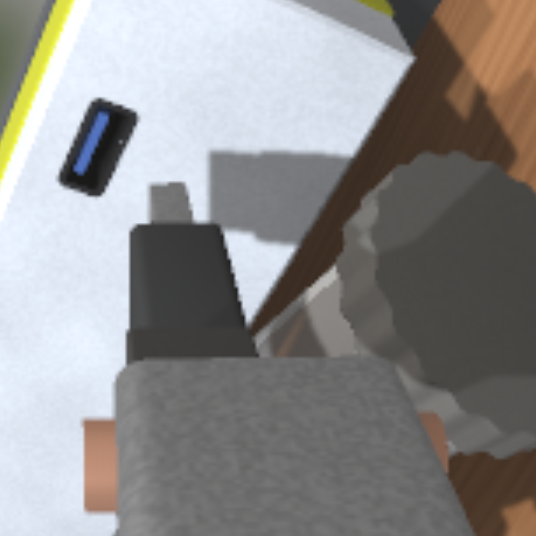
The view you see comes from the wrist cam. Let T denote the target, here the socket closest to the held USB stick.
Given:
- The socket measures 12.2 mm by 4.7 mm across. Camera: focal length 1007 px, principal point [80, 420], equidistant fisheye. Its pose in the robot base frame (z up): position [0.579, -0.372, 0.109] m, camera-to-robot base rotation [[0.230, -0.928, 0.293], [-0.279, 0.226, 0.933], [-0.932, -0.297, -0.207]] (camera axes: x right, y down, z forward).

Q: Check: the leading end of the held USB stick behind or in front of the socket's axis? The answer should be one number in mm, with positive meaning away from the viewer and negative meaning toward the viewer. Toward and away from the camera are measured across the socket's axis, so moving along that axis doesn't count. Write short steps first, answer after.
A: Leading end at [166, 225], socket at [97, 149]
Gap along the axis ≈ 11.7 mm
Pushed straight in, it lands at [165, 178]
Its miss has a component of 27.5 px away from the viewer
Scale that way ≈ 6.58 px/mm
Offset = 27.5 / 6.58 = 4.2 mm
=> 4.2

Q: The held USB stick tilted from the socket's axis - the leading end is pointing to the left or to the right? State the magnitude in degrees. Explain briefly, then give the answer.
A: Leading end at [166, 225]
20 mm back along its center line: [180, 313]
If it were straight, that would be at [167, 324]
The difference has a component of 12.1 px to the right
At about 9.29 px/mm, that's 12.1 / 9.29 = 1.3 mm
Its tail end leans asin(1.3 / 20) = 4° that way, so its leading end points to the left
=> Left, 4°

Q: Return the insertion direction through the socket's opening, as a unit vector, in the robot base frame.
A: [0.86, 0.50, 0.00]

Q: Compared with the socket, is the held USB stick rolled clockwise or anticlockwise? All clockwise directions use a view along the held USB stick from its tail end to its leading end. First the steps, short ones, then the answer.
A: Across its leading end, its midline runs from [148, 225] to [184, 225]
Matched to the socket, that would run from [149, 219] to [182, 231]
So it's rolled about 22° anticlockwise
=> Anticlockwise

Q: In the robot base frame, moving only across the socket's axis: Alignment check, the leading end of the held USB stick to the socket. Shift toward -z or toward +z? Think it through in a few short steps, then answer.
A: Move to the right ≈ -9.1 mm, along [0.18, -0.31, -0.93]
Move away from the viewer ≈ -4.2 mm, along [-0.47, 0.81, -0.36]
z: -9.1 × -0.93 + -4.2 × -0.36 = 10.0 mm
=> +z

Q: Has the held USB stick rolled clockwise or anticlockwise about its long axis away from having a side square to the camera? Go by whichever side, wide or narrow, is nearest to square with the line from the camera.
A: Clockwise

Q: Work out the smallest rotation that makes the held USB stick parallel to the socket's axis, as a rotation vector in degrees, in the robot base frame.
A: [-1, 2, -5]

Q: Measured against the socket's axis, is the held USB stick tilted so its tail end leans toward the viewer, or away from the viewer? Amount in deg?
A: Toward, 4°

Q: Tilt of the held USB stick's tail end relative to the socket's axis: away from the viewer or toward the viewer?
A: Toward
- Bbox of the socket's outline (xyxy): [64, 104, 132, 191]
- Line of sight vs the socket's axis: 28°
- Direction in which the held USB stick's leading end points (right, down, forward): [-0.01, -0.63, 0.77]
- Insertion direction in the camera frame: [0.06, -0.69, 0.72]
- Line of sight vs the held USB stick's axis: 29°
